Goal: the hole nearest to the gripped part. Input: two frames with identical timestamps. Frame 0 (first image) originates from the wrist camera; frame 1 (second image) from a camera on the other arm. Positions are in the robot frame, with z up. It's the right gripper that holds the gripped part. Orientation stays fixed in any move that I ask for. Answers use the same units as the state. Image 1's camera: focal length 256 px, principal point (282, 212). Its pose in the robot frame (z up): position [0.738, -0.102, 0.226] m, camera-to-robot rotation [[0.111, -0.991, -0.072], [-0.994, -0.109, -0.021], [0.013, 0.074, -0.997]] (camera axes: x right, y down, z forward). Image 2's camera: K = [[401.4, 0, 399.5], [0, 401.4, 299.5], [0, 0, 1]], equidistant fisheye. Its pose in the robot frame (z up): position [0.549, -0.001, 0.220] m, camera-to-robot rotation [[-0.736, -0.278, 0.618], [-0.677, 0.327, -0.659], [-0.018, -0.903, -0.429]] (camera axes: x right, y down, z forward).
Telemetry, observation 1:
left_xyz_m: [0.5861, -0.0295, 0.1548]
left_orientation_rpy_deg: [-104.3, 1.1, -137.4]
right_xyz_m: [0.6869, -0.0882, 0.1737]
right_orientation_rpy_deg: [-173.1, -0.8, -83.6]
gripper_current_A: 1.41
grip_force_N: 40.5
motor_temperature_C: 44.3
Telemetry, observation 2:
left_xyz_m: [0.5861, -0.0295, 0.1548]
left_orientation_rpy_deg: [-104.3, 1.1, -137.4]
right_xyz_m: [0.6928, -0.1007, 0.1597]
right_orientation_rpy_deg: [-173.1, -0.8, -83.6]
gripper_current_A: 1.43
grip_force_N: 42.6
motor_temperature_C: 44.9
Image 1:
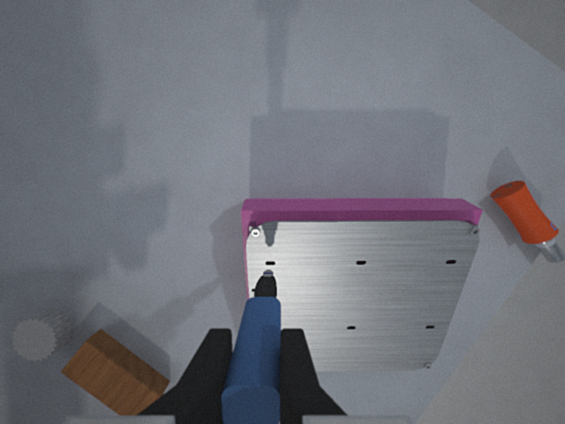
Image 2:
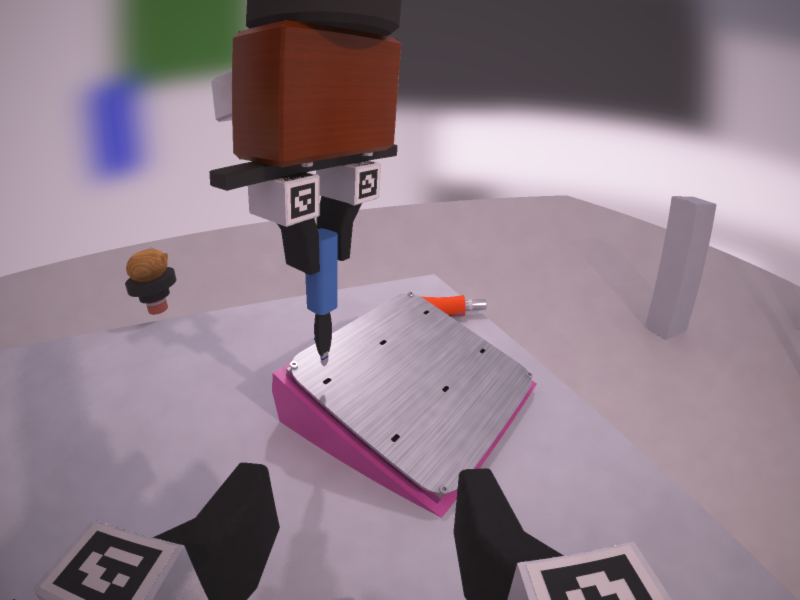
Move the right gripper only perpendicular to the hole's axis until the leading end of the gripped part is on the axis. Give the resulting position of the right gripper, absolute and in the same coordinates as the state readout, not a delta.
[0.6899, -0.1015, 0.1586]
